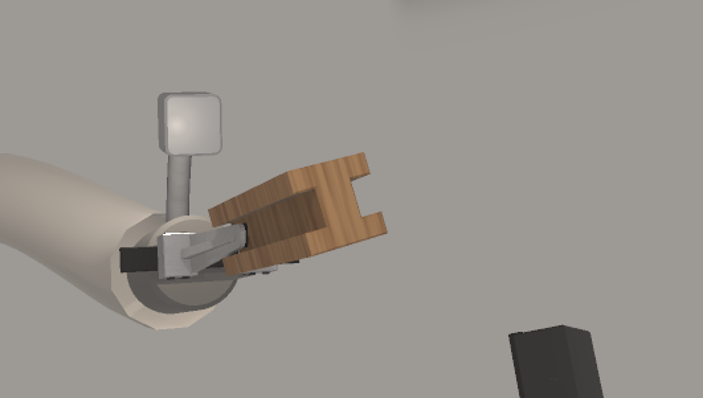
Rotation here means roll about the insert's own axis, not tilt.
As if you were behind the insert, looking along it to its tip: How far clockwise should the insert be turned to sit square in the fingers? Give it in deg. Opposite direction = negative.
-13
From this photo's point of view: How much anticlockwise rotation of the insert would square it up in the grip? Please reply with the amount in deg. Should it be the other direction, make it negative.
-13
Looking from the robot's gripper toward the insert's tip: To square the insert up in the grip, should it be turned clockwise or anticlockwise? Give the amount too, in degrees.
13° anticlockwise
